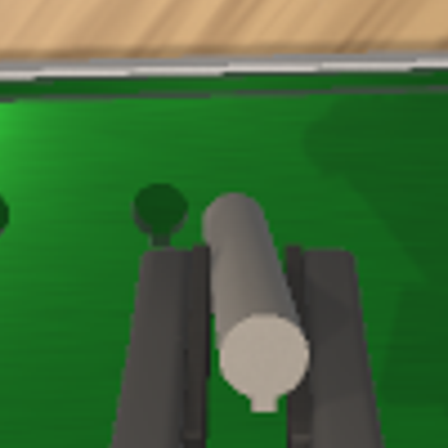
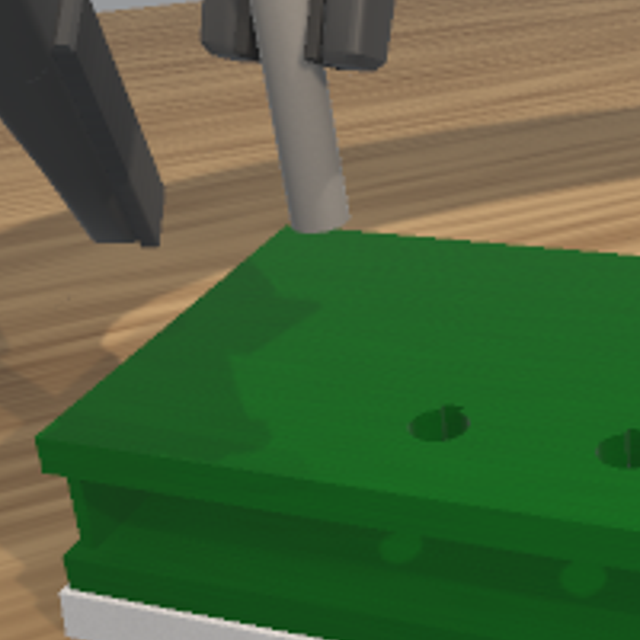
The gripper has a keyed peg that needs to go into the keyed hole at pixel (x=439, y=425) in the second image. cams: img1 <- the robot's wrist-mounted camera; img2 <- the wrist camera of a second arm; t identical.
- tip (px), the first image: [233, 223]
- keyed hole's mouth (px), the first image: [159, 210]
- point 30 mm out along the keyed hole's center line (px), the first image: [151, 255]
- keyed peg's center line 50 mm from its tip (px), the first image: [257, 328]
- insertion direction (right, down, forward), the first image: [0.03, -0.25, 0.97]
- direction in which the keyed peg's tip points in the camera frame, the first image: [-0.01, -0.24, 0.97]
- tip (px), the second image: [320, 221]
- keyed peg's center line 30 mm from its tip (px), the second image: [288, 40]
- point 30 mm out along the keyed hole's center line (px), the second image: [423, 269]
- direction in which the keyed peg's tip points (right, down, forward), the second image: [0.11, 0.90, 0.42]
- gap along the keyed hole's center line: 41.0 mm
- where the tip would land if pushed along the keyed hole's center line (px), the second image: [348, 439]
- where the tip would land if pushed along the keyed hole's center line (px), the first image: [230, 167]
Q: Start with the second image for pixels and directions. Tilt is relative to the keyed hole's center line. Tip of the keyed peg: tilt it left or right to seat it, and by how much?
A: Left by 2.4°
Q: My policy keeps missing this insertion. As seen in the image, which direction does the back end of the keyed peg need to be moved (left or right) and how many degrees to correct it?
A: Right, 2.4 degrees
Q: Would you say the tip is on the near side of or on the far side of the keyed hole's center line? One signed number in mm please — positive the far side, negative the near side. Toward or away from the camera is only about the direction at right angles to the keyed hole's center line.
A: -1.0
